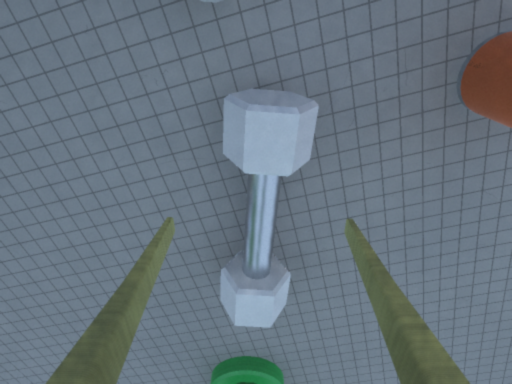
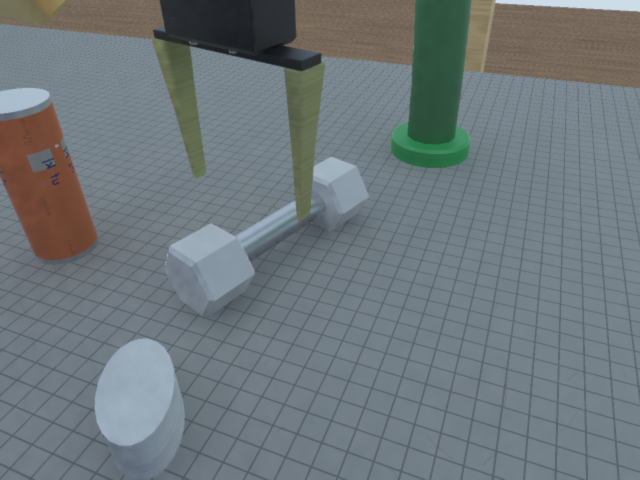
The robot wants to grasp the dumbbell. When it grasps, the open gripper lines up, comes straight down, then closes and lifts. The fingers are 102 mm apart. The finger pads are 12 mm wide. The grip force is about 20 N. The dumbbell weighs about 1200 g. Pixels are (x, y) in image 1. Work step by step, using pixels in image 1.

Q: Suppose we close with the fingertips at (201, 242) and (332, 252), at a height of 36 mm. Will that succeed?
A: Way in: clear.
The fingers overlap it by 2 mm from their tips.
They meet a corner or a slope.
That's too steep for friction to hold.
Answer: No.
